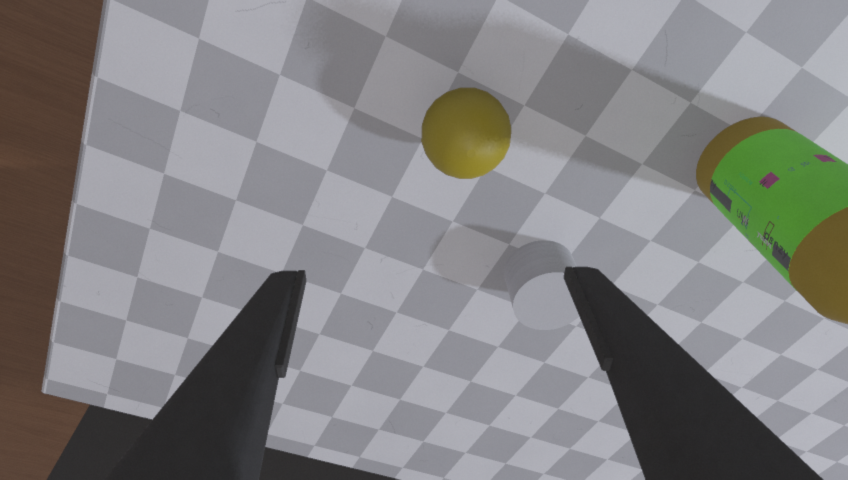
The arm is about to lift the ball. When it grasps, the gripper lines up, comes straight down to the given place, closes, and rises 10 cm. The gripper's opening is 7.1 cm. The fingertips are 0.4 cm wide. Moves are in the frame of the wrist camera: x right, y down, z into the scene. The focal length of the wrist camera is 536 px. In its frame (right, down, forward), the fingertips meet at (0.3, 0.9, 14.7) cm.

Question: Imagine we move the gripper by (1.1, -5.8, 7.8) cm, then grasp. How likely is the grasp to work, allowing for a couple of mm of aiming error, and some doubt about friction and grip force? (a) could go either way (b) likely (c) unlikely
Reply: b
